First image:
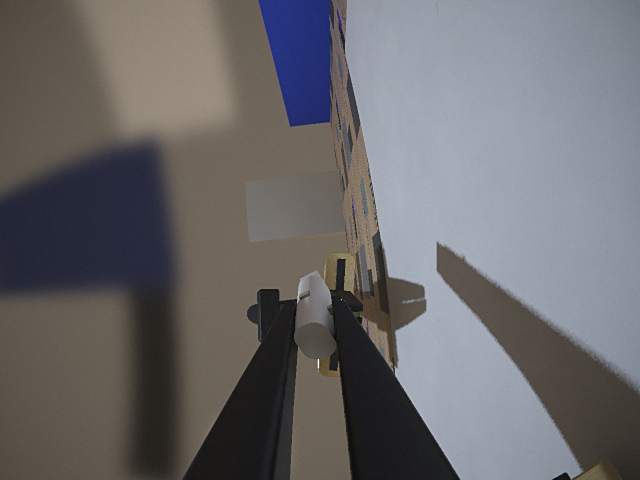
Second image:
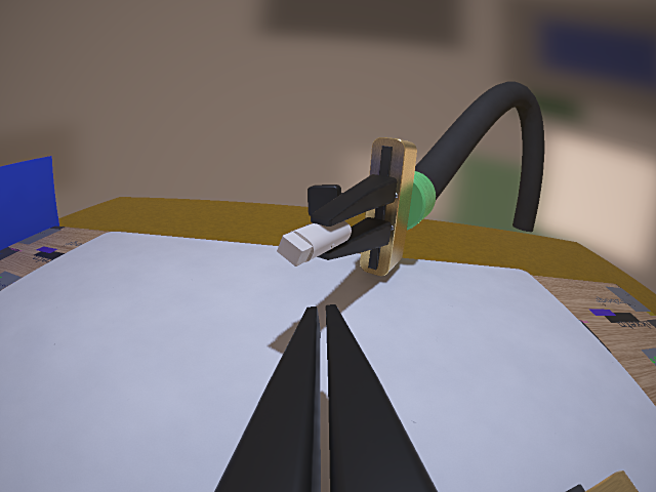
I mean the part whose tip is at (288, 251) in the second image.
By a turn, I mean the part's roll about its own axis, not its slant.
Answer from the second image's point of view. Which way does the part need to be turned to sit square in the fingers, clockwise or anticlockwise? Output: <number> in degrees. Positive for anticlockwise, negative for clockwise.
22
